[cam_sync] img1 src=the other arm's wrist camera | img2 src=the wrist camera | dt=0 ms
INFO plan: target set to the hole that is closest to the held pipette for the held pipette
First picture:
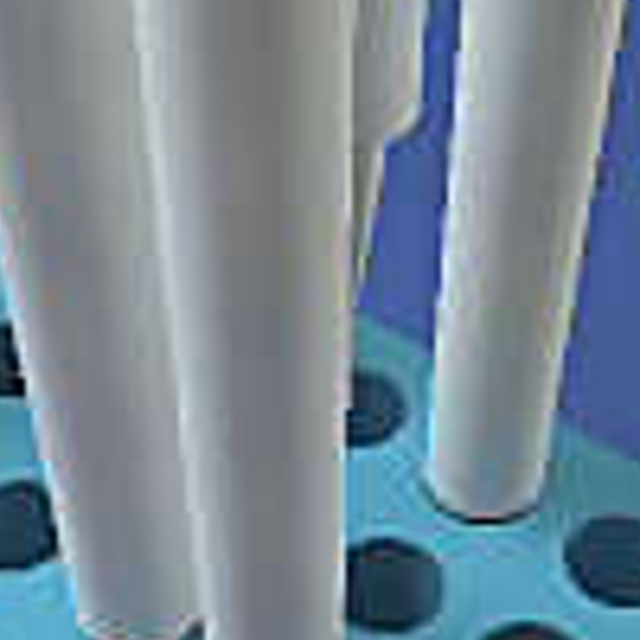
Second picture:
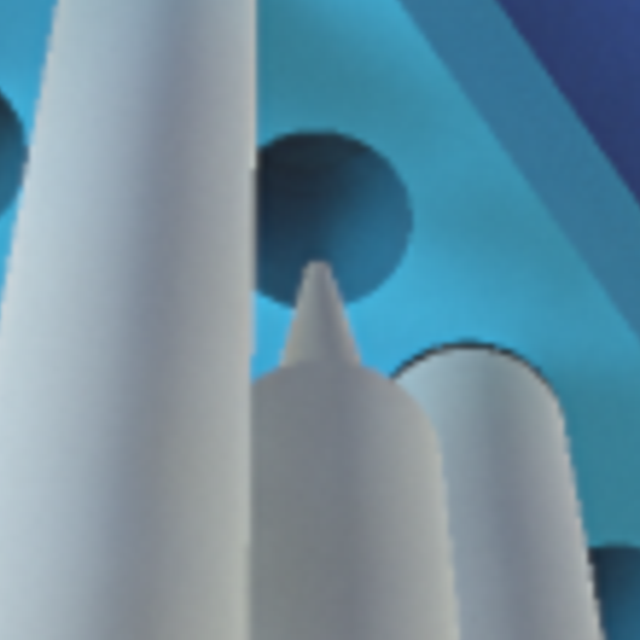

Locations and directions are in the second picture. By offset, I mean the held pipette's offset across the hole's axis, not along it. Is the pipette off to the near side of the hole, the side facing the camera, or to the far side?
near

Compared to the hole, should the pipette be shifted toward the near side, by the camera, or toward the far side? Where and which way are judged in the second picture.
Toward the far side, 1.8 mm.

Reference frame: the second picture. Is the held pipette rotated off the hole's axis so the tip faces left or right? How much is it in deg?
0°
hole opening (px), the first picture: (353, 408)
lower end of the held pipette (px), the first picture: (349, 309)
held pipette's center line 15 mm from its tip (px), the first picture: (351, 175)
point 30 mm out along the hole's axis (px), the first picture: (359, 151)
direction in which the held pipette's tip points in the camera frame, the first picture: [-0.03, 0.63, 0.77]
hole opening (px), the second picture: (315, 220)
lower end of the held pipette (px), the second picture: (318, 272)
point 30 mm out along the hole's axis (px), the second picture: (322, 472)
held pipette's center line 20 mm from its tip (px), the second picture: (323, 448)
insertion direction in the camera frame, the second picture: [0.01, -0.30, 0.96]
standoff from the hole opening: 11.2 mm
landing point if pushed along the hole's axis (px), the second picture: (315, 189)
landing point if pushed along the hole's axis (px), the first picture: (347, 395)
